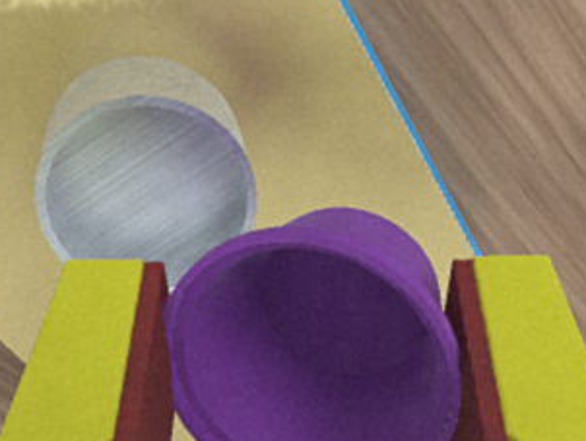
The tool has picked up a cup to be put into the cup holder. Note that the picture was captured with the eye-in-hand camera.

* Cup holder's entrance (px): (149, 204)
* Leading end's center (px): (346, 296)
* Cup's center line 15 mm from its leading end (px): (318, 351)
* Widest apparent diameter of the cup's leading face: 187 px
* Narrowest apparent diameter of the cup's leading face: 164 px
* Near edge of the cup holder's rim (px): (119, 108)
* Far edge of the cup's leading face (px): (356, 377)
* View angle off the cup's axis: 29 deg
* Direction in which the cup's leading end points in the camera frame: [0.25, -0.49, 0.83]
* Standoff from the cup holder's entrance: 25.1 mm
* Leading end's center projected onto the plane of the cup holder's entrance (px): (312, 216)

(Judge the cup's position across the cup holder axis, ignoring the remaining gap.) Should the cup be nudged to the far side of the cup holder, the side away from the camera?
No

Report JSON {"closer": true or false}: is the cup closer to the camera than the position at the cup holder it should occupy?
{"closer": false}

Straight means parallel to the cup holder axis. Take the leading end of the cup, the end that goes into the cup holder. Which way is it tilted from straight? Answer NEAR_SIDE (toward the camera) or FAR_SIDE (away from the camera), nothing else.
FAR_SIDE
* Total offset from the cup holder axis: 25.3 mm
